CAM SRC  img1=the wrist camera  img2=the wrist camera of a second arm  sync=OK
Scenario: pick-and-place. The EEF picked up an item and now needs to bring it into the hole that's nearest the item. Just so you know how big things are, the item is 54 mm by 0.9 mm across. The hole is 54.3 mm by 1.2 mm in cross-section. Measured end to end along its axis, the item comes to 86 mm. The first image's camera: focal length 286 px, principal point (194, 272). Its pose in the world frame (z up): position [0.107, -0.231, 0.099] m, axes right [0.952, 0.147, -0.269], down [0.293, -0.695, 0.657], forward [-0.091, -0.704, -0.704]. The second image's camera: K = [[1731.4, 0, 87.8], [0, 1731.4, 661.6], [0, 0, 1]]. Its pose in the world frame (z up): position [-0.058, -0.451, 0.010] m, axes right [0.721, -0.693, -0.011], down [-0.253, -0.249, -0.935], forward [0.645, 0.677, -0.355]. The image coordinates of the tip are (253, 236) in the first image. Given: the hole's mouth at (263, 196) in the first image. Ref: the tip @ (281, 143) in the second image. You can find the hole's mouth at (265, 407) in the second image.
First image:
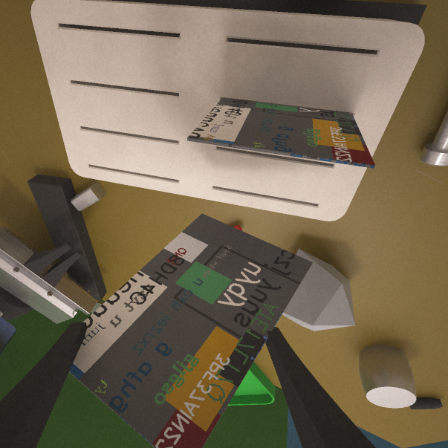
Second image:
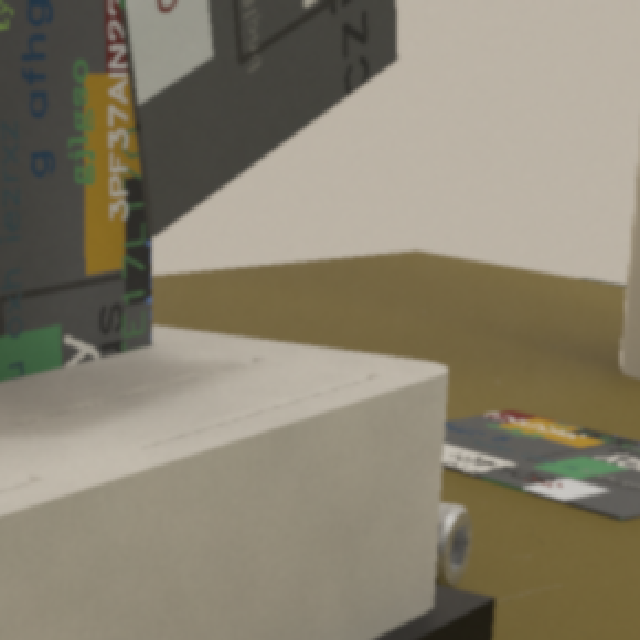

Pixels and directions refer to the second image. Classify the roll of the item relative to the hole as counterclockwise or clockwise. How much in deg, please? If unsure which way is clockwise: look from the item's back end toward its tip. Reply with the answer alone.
0 degrees

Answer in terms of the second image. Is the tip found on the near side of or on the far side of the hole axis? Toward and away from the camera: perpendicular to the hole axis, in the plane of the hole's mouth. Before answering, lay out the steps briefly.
The second image: tip at (281, 143), hole at (265, 407)
The first image: tip at (253, 236), hole at (263, 196)
Let g be the gap along the axis, d the offset away from the second image's camera, and s the offset to the right in the second image
s ≈ 1.2 mm
In the second image it looks 32.7 mm out along the axis: 0.98 g + 0.22 d = 32.7
In the first image it looks -0.9 mm across the axis (right is positive): 0.84 d + 0.54 s = -0.9
Solving: g = 33.8 mm, d = -1.8 mm
So: Near side

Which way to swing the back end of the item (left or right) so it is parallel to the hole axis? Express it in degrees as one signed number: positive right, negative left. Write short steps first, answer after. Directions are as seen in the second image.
Tip at (281, 143)
10 mm back along its center line: (276, 65)
If it were straight, that would be at (283, 58)
The difference has a component of 7.6 px left
At about 8.23 px/mm, that's 7.6 / 8.23 = 0.9 mm
Its back end leans asin(0.9 / 10) = 5° that way, so its tip points right
So: 5

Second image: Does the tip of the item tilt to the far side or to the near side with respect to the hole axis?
Far side
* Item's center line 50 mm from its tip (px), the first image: (185, 316)
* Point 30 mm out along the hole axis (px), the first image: (256, 228)
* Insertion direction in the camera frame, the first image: [0.27, -0.66, 0.70]
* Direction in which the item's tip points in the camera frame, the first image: [0.58, -0.62, 0.52]
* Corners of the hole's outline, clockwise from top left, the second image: (139, 443), (365, 375), (372, 376), (147, 445)
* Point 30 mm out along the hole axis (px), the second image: (271, 174)
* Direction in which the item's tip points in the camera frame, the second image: [0.14, 0.76, 0.64]
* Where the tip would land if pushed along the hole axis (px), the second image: (274, 410)
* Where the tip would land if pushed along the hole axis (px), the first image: (261, 199)

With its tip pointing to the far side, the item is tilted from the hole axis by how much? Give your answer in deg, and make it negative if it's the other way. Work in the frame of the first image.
-7

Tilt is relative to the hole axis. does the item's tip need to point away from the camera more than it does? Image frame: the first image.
yes
